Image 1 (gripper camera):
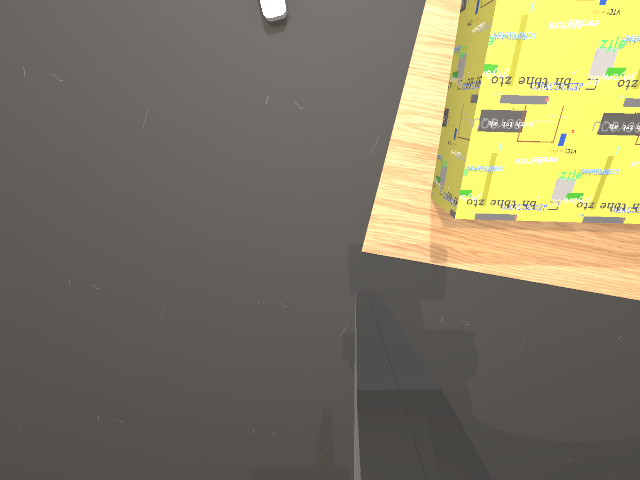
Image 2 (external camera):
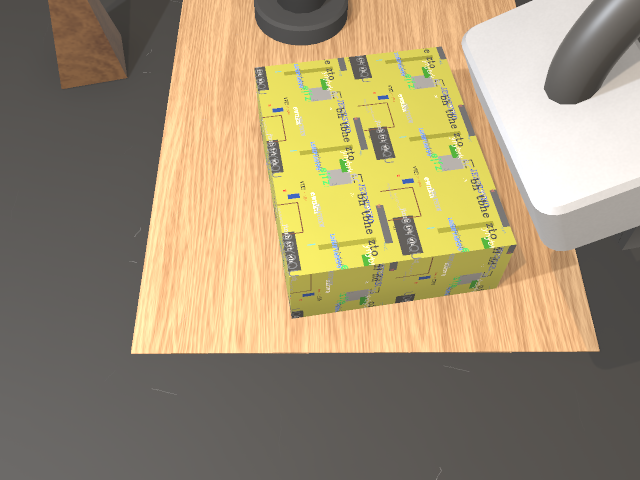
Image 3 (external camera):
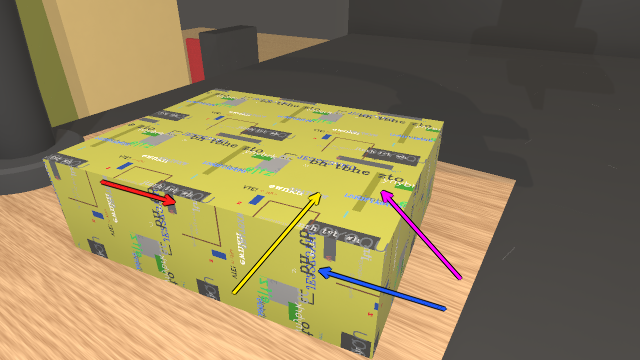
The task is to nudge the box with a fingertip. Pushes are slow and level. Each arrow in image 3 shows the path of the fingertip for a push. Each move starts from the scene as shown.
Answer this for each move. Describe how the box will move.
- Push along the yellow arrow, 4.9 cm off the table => It slides, and turns counterclockwise by about 15° (seen from above).
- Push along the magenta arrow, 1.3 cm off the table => It slides, and turns counterclockwise by about 20° (seen from above).
